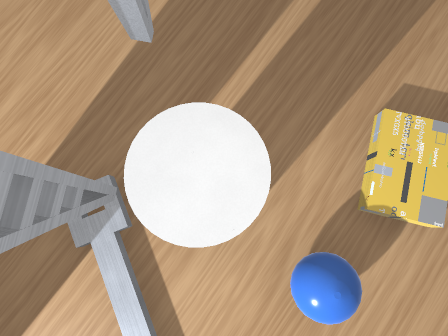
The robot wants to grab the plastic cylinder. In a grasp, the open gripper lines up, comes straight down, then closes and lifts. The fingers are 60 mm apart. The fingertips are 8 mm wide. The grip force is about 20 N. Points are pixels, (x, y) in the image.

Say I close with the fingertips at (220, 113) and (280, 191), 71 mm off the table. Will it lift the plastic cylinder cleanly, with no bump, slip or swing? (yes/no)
no
